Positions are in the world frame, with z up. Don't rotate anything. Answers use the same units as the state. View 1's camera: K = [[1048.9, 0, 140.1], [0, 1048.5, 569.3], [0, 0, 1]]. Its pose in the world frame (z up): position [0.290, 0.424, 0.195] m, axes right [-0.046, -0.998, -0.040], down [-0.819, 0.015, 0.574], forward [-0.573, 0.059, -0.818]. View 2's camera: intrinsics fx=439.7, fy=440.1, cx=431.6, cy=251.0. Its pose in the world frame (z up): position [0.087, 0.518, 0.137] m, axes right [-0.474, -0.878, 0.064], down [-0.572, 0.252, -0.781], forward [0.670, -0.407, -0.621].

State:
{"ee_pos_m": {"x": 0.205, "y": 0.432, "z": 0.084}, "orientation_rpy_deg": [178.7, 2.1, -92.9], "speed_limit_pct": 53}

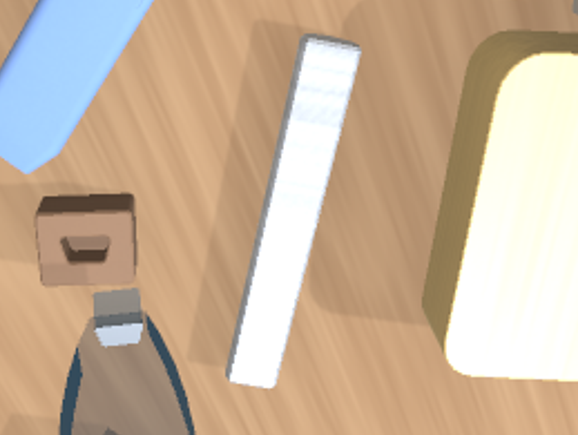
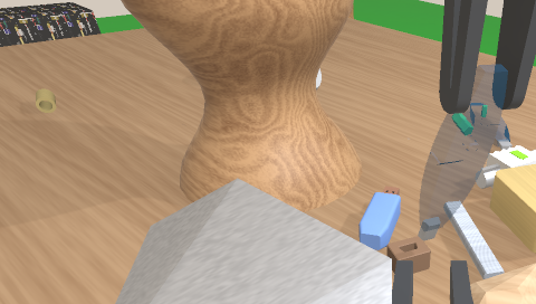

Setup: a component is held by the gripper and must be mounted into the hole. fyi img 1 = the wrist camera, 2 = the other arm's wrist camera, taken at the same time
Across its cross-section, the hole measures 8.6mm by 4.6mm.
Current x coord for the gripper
0.205 m

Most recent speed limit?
53%
